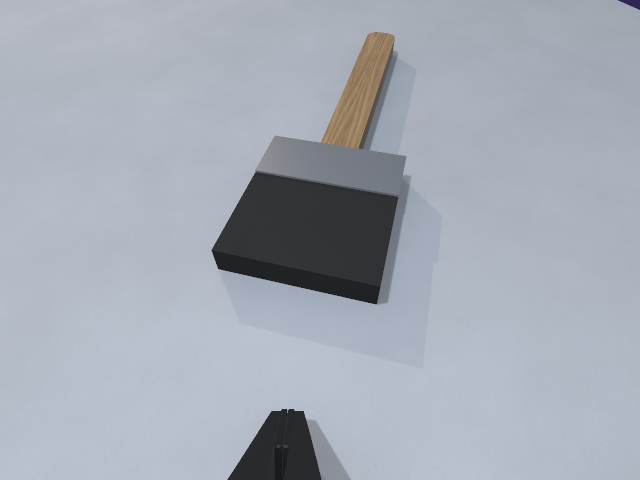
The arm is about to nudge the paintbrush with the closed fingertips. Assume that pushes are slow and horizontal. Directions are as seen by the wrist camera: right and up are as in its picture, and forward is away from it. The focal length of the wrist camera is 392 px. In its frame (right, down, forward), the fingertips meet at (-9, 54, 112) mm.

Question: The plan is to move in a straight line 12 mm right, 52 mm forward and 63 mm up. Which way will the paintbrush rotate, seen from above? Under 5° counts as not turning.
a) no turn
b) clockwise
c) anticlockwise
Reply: a
